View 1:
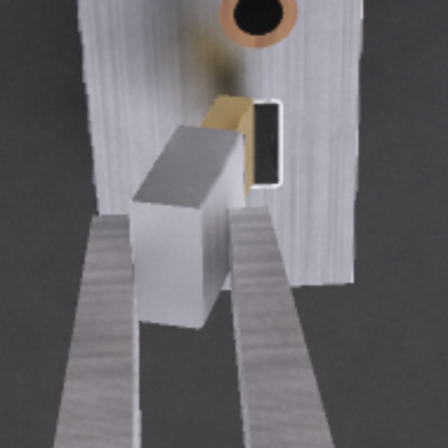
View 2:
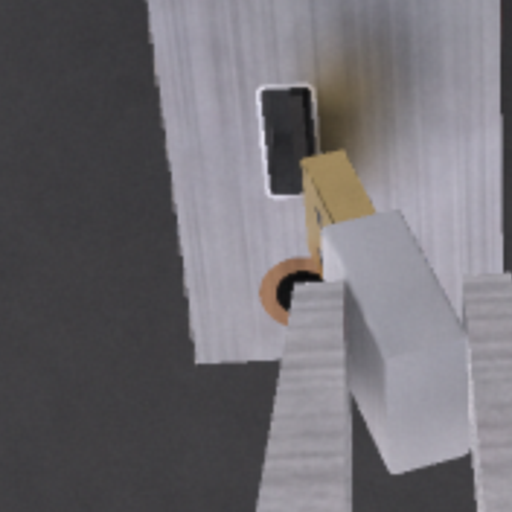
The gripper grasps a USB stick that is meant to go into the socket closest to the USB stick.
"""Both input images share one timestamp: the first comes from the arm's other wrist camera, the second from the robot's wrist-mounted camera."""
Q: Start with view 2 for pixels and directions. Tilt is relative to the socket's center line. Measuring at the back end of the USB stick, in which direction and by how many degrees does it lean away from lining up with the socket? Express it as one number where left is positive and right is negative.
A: -18°

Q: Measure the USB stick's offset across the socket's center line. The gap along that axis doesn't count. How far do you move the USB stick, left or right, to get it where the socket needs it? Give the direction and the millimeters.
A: 3.7 mm left

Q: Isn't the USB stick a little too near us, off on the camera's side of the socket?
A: No

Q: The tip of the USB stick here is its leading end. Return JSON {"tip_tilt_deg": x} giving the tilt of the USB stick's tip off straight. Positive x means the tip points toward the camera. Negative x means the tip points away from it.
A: {"tip_tilt_deg": 5}

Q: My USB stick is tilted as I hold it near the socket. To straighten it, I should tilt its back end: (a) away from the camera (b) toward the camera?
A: b

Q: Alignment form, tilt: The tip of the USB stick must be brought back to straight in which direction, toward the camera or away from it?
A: The tip must be brought back 5° away from the camera.
